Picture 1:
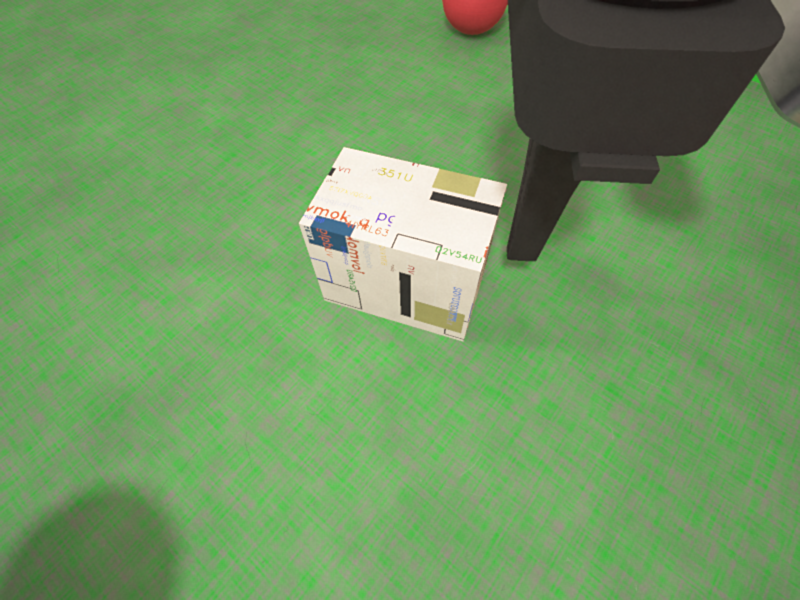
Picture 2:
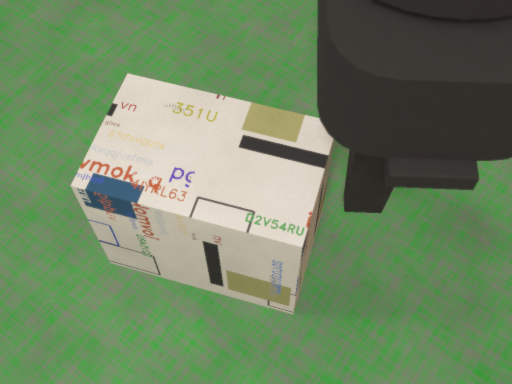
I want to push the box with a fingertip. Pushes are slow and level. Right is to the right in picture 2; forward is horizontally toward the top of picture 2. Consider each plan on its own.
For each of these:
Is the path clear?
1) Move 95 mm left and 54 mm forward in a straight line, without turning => No
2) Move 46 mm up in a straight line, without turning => Yes
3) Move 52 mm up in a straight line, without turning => Yes
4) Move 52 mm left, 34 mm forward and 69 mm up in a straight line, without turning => No
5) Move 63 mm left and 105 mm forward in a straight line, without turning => No
